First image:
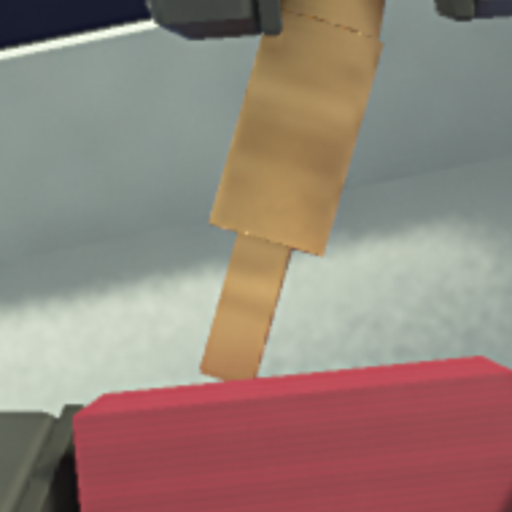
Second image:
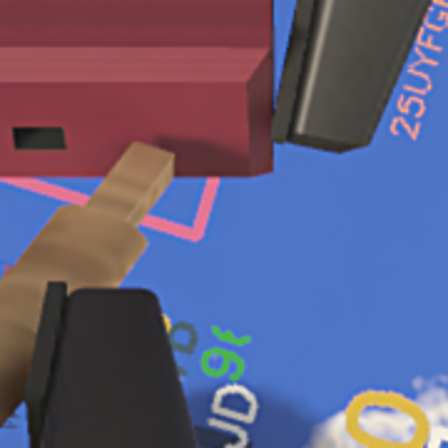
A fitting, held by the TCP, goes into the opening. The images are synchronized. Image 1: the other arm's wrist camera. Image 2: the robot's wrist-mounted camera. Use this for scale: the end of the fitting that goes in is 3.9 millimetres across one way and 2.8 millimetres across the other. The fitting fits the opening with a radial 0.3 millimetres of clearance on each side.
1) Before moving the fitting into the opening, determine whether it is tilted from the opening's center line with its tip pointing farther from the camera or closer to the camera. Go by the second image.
farther
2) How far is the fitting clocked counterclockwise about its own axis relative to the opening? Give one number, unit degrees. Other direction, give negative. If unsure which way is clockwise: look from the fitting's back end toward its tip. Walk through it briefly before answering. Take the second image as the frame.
Across its tip, its midline runs from (137, 152) to (172, 164)
Matched to the opening, that would run from (137, 152) to (172, 163)
So it's rolled about 2° clockwise
Answer: -2
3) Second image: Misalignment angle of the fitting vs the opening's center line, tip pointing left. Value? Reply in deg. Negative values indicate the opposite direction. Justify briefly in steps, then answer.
Tip at (155, 158)
20 mm back along its center line: (52, 293)
If it were straight, that would be at (146, 352)
The difference has a component of 97.5 px left
At about 12.03 px/mm, that's 97.5 / 12.03 = 8.1 mm
Its back end leans asin(8.1 / 20) = 24° that way, so its tip points right
Answer: -24
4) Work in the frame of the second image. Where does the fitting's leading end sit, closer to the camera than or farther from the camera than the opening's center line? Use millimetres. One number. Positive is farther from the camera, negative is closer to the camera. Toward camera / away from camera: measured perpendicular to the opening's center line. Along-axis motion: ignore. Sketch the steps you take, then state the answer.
The second image: tip at (155, 158), opening at (39, 139)
The first image: tip at (226, 380), opening at (372, 397)
Let g be the gap along the axis, d the offset away from the second image's camera, and s the offset to the right in the second image
s ≈ 10.4 mm
In the second image it looks 0.7 mm out along the axis: 0.81 g + 0.59 d - 0.02 s = 0.7
In the first image it looks 2.5 mm out along the axis: 0.96 g - 0.27 d - 0.02 s = 2.5
Solving: g = 2.3 mm, d = -1.7 mm
Answer: -1.7
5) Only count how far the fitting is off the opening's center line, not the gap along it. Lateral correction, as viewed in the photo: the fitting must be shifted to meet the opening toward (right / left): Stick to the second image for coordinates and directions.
Left
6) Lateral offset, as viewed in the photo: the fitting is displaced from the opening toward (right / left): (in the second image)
Right
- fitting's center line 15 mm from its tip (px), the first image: (281, 185)
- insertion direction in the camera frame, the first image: [0.14, 0.97, -0.21]
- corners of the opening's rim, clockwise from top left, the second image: (11, 127), (62, 128), (66, 150), (16, 150)
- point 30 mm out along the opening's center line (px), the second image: (16, 433)
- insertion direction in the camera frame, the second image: [0.00, -0.88, 0.48]
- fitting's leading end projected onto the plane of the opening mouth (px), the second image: (156, 136)
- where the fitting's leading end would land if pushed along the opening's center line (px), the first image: (229, 411)
